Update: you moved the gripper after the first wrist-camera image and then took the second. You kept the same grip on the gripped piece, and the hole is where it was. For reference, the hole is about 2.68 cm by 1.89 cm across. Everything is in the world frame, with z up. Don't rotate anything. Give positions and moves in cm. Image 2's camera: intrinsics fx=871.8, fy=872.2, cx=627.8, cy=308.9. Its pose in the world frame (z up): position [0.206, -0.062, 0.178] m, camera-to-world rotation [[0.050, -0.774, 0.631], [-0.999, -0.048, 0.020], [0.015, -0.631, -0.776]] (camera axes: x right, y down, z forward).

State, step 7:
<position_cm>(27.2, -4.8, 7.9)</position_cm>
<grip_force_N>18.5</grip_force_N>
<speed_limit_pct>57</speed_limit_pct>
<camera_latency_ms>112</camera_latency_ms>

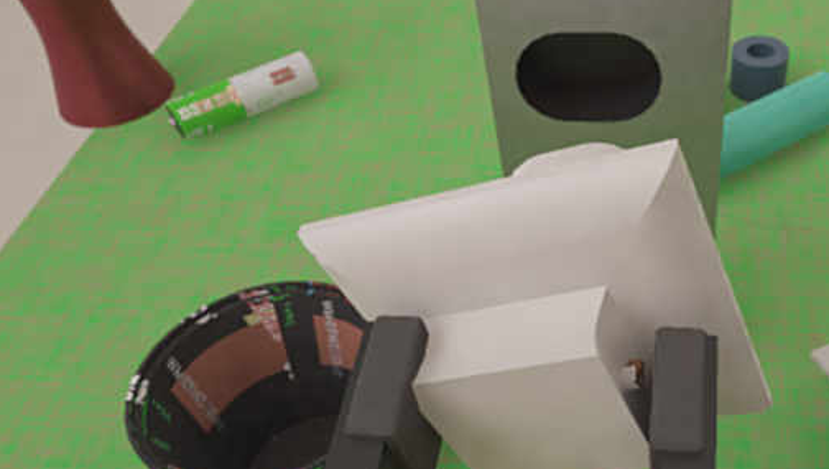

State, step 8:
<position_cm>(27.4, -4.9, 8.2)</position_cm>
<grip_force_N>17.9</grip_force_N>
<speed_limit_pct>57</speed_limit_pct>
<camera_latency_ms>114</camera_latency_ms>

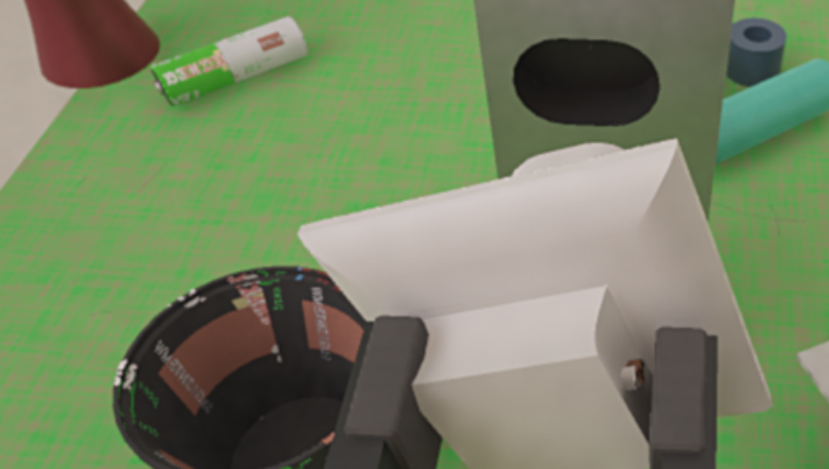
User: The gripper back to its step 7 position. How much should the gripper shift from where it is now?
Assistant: (-0.2, 0.1, -0.3)
